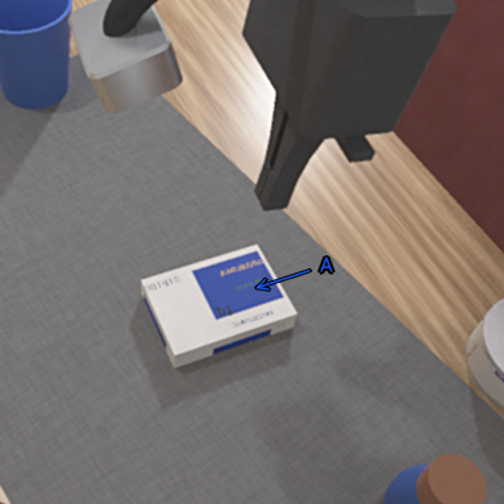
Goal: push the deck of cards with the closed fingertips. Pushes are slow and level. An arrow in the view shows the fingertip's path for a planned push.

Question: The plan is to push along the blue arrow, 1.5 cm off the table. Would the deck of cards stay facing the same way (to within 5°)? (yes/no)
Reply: yes
